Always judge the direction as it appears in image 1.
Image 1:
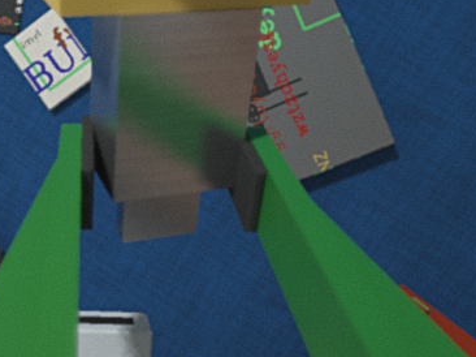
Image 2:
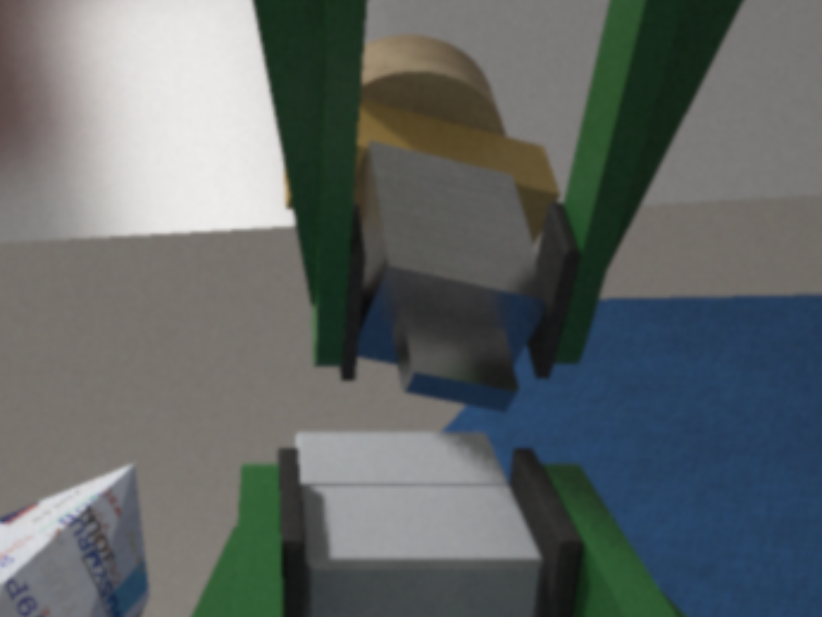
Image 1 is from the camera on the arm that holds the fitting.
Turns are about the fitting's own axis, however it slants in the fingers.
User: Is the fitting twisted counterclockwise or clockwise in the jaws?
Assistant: counterclockwise
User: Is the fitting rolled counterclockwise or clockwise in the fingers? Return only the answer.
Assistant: counterclockwise
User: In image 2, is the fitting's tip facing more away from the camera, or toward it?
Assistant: toward
